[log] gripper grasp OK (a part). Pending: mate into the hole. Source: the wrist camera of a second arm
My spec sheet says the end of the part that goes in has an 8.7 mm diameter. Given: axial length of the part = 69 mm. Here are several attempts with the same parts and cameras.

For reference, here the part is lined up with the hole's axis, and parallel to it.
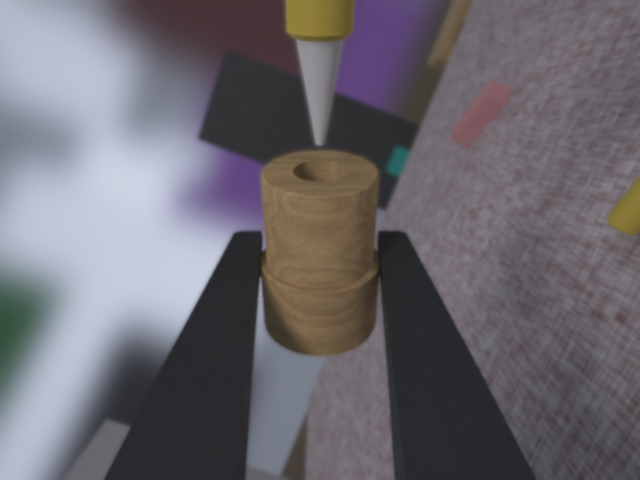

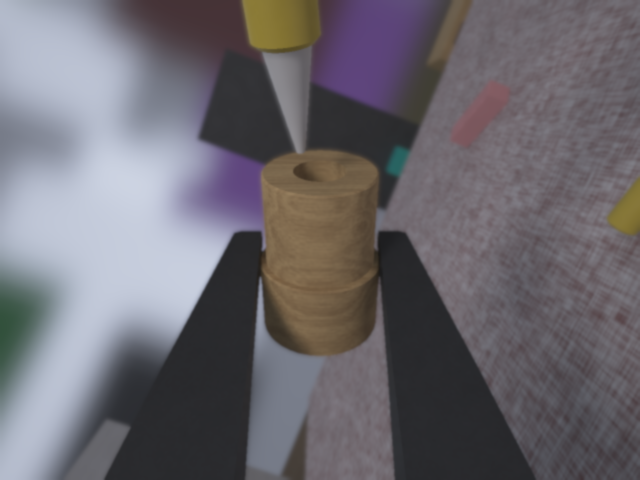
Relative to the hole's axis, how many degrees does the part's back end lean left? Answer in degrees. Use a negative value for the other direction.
5.9
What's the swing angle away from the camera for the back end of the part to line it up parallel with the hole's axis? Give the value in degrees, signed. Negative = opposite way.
6.3
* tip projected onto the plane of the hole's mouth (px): [301, 180]

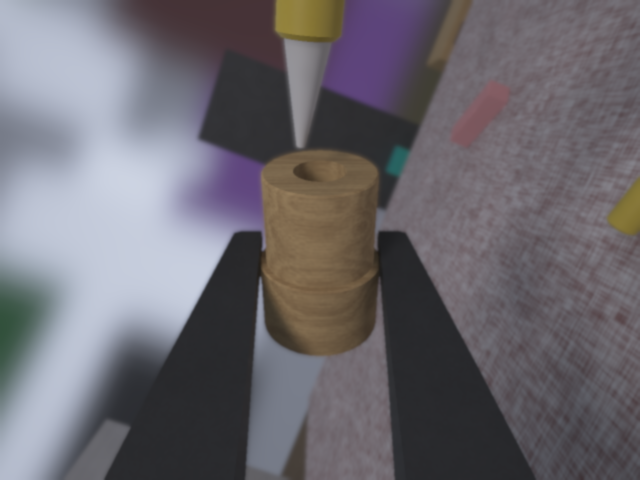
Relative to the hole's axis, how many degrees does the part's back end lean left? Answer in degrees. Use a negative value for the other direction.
-4.8
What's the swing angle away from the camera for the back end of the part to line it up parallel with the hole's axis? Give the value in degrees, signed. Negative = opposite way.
-3.1
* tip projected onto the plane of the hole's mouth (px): [301, 172]

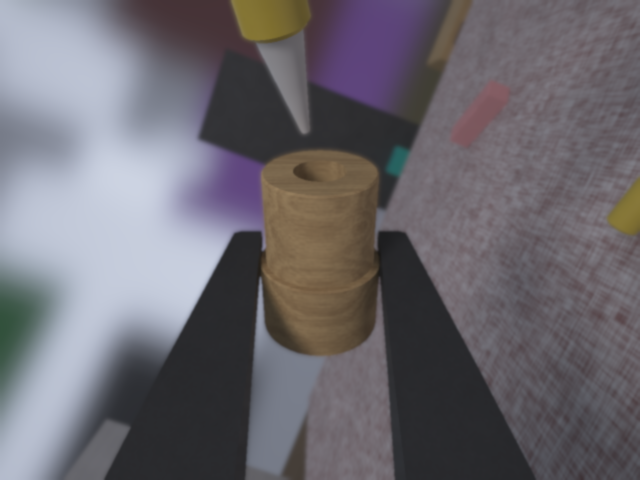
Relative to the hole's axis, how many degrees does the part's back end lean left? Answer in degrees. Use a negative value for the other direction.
12.6
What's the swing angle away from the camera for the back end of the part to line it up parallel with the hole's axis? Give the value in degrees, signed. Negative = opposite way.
13.0
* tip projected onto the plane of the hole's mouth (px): [306, 172]

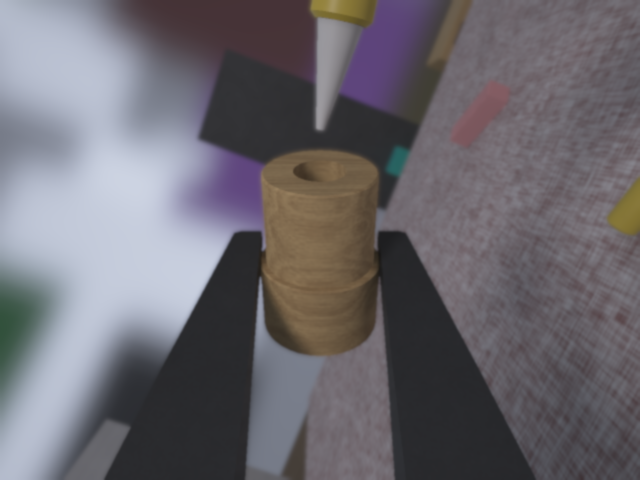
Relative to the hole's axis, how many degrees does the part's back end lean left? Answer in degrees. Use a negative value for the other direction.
-11.0
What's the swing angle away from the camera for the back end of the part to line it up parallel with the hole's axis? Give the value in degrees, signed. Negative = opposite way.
-10.7
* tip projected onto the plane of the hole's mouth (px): [320, 167]

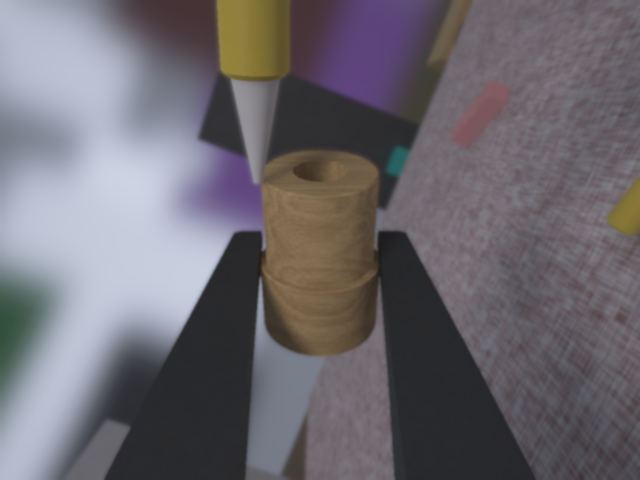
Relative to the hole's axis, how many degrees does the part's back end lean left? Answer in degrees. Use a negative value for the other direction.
-2.2
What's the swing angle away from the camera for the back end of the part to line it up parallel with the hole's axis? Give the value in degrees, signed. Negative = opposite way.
-2.4
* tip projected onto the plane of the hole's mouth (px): [258, 183]

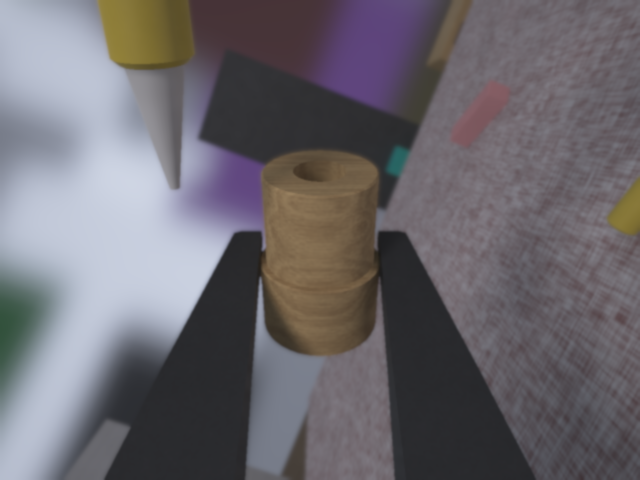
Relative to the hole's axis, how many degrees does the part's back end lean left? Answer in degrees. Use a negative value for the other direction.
0.1
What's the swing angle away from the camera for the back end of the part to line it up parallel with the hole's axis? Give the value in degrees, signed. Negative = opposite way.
0.1
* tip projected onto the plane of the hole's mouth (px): [179, 216]

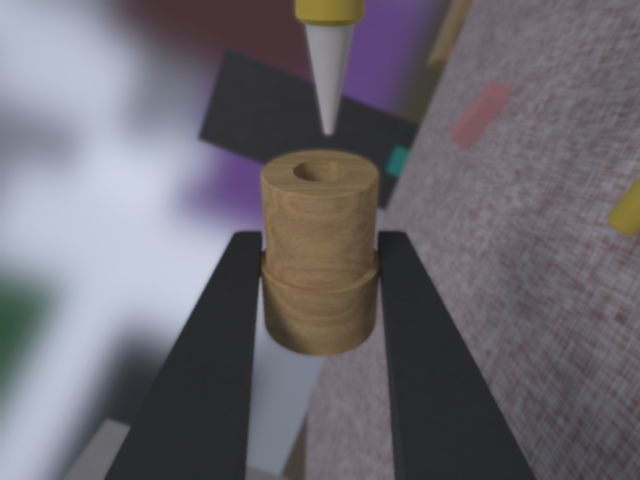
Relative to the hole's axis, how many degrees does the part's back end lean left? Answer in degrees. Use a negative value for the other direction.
0.0
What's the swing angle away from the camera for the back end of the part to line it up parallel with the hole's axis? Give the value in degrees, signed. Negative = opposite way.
0.0
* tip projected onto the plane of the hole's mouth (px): [328, 172]
